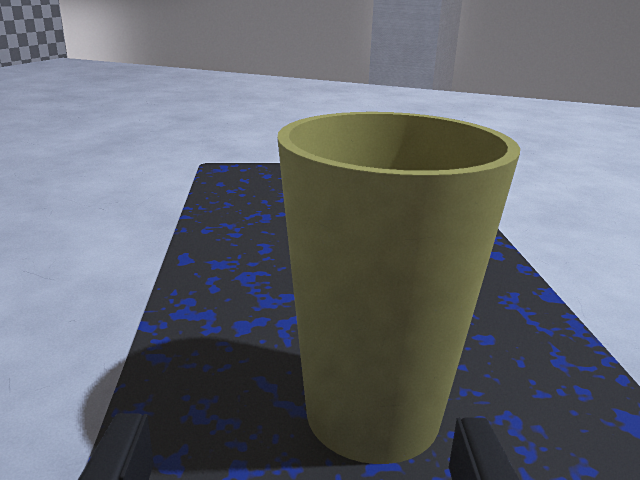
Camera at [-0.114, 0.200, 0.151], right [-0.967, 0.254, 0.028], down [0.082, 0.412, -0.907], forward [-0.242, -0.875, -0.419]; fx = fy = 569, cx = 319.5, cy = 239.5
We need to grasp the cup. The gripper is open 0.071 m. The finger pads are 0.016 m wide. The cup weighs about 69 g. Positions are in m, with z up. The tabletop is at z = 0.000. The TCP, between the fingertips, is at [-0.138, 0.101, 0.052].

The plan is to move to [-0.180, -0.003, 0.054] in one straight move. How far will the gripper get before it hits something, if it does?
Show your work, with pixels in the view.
Path of the gripper's tip: [302, 441] to [344, 239]
Height above the table: 0.052 m to 0.054 m
After 0.042 m, a finger hits the cup at [444, 318].
Answer: About 0.042 m
